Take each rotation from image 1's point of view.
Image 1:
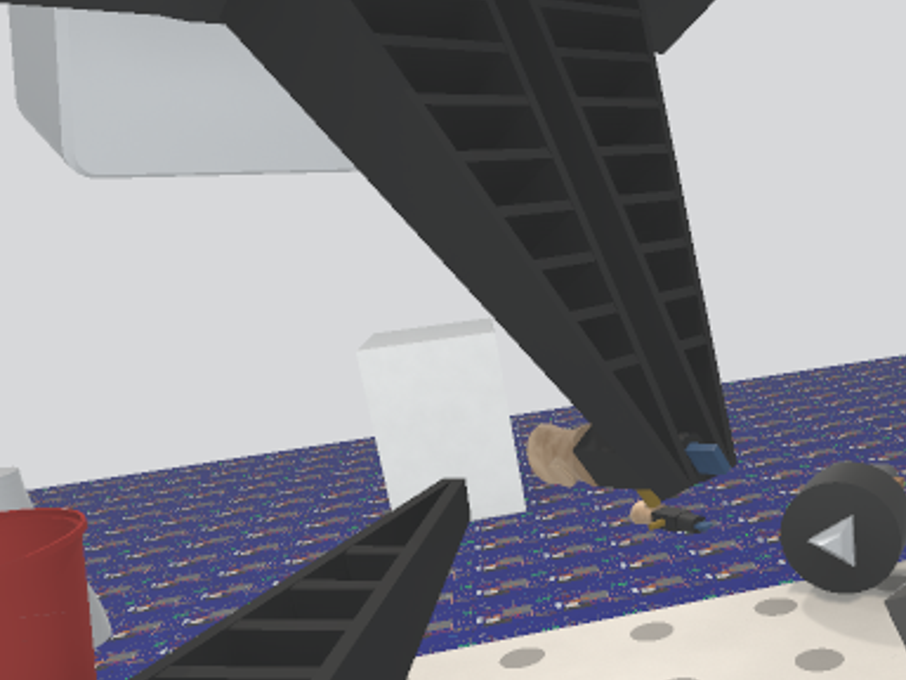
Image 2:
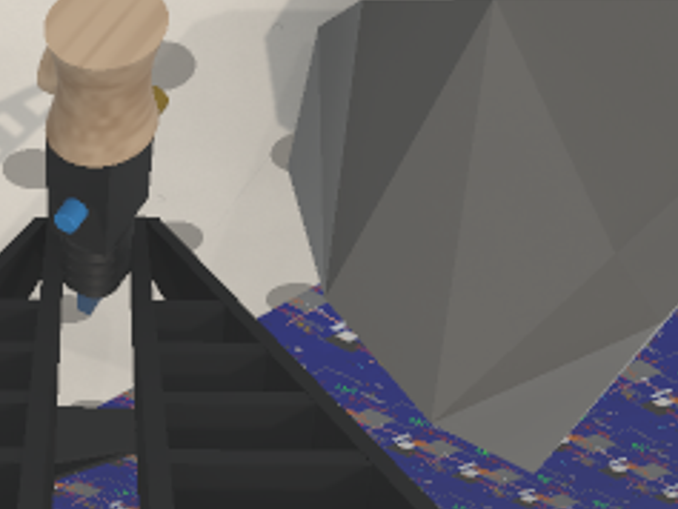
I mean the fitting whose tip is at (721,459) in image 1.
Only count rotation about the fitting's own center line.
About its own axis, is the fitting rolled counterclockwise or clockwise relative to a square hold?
Counterclockwise
